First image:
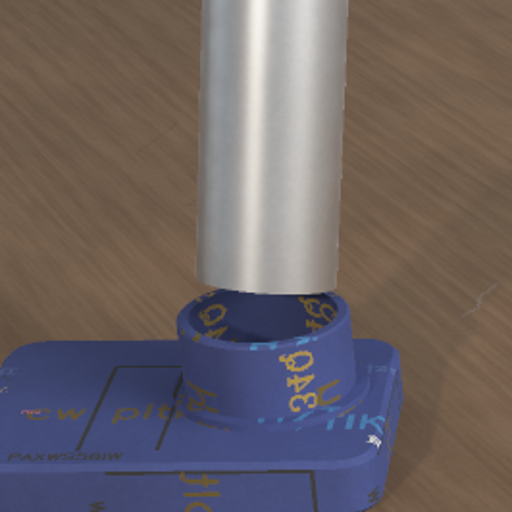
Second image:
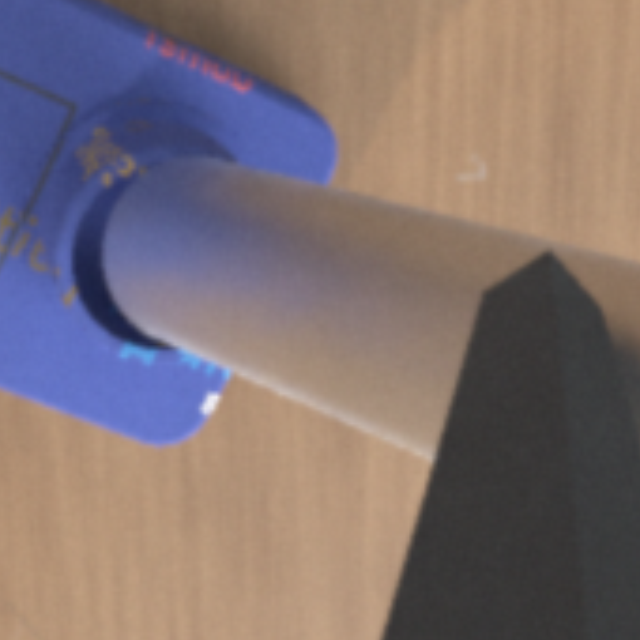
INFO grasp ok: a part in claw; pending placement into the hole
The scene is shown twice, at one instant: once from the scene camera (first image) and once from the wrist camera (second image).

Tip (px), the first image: [266, 281]
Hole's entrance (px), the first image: [263, 313]
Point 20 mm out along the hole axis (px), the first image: [249, 187]
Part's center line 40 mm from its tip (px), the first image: [275, 10]
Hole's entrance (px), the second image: [169, 257]
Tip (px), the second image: [192, 250]
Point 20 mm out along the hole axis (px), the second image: [209, 316]
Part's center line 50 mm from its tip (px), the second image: [407, 324]
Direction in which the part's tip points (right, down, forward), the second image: [-0.48, -0.22, 0.85]
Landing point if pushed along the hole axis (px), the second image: [184, 239]
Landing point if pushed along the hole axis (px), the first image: [269, 306]
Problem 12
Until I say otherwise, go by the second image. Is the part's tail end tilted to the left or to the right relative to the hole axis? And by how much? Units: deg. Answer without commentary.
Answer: Right, 11.3°
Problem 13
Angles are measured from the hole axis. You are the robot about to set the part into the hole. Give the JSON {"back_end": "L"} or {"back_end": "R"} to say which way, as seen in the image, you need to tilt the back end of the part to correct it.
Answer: {"back_end": "L"}
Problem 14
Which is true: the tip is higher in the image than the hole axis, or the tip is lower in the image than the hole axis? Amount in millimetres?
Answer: Higher, 2 mm
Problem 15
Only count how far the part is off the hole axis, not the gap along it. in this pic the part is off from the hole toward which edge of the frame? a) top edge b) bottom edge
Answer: a
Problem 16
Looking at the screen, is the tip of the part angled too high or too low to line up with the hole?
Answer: Too low
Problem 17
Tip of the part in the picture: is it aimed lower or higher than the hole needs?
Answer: lower
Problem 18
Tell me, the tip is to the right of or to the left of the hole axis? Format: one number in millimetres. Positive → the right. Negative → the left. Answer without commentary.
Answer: 2
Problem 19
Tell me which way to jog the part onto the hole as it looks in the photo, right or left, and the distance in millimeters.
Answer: Left, 2 millimeters
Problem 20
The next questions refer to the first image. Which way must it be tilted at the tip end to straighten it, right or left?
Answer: right
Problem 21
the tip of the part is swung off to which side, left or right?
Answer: left
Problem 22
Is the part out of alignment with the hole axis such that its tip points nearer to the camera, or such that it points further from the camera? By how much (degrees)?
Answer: Nearer, 11.9°
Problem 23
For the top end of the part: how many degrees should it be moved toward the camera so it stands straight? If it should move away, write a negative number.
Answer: +11.9°
